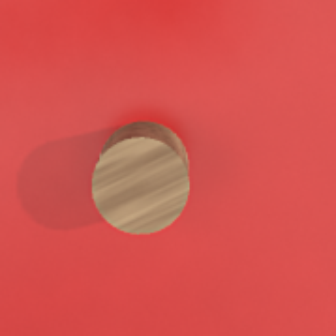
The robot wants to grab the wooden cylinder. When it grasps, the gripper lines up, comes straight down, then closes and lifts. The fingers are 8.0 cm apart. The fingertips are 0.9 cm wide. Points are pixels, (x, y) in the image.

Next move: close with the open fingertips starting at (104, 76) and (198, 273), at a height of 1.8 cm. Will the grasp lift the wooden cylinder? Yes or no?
Yes
